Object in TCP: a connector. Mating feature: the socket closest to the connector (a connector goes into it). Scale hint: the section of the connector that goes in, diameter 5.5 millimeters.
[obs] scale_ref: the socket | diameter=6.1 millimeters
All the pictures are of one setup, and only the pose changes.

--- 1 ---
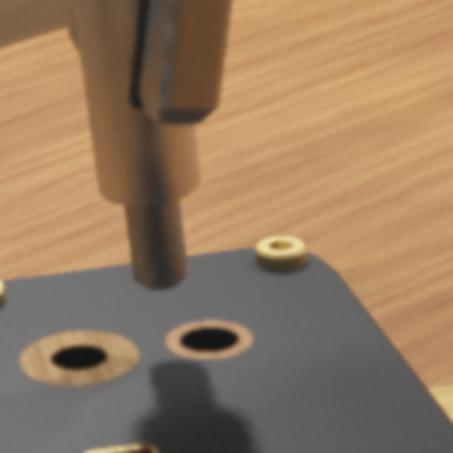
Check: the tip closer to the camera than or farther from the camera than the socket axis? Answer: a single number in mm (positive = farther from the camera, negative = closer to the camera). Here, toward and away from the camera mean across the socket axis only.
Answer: 0.5
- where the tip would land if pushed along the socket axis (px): [165, 339]

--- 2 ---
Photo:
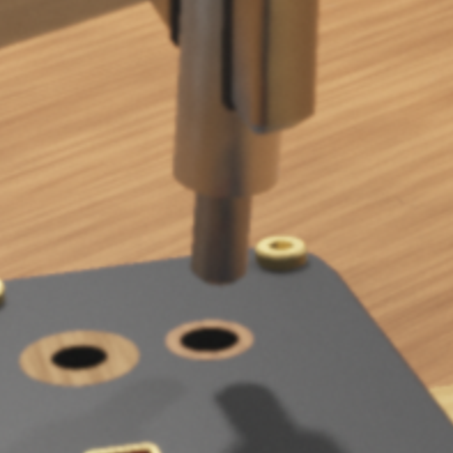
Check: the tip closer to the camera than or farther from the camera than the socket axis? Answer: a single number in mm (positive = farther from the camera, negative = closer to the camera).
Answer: -3.0
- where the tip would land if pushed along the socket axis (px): [221, 353]

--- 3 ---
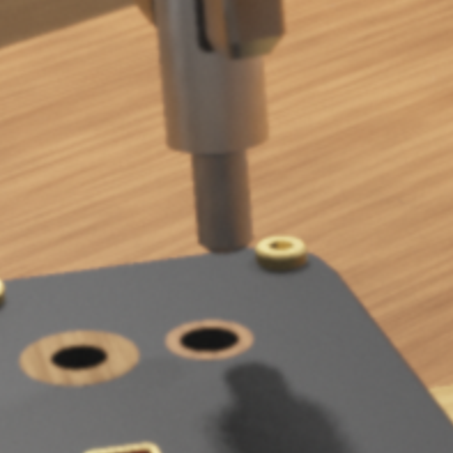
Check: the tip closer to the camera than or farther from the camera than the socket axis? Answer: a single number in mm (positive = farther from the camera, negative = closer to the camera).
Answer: 1.5
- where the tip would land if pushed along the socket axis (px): [230, 332]

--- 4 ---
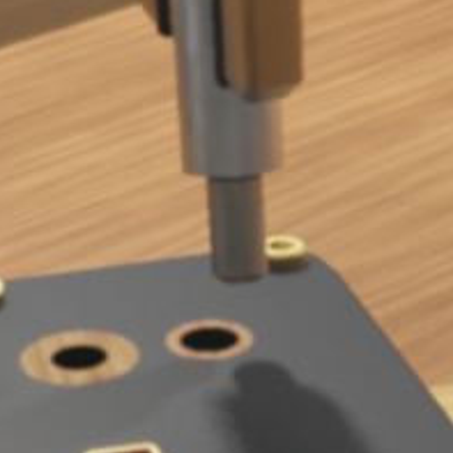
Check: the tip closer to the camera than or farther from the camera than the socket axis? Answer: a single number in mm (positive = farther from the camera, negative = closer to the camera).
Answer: -0.8
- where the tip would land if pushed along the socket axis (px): [243, 342]
